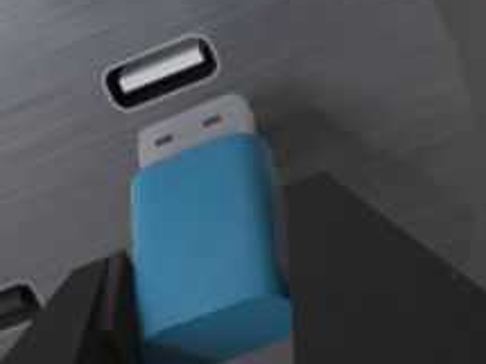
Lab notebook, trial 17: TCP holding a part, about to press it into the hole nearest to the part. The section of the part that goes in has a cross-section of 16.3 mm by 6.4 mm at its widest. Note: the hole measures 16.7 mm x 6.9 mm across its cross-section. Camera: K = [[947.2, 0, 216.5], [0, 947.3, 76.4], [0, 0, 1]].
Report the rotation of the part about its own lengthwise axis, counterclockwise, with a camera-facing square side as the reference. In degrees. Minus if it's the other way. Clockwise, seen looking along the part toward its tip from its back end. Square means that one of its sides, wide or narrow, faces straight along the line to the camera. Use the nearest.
20
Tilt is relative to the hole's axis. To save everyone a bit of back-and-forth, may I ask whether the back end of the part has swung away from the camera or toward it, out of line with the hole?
Away
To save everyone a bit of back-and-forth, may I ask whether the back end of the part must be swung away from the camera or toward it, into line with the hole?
Toward
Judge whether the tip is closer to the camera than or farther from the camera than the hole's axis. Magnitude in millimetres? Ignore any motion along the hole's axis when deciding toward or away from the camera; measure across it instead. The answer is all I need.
3.4 mm farther
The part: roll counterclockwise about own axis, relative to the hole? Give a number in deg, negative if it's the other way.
1
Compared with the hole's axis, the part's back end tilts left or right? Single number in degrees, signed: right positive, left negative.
9
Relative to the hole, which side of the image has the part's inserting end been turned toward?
Left
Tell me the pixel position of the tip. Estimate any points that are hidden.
(195, 125)
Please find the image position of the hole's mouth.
(160, 73)
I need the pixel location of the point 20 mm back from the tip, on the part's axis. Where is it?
(208, 230)
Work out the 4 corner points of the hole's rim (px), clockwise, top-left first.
(99, 73), (203, 31), (221, 72), (119, 112)
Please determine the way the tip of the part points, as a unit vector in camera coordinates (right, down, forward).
[-0.10, -0.61, 0.79]
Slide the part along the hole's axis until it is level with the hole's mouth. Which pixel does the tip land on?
(197, 99)
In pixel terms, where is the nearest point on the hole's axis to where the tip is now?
(156, 97)
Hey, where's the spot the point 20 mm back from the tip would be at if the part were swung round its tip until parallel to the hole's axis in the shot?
(188, 194)
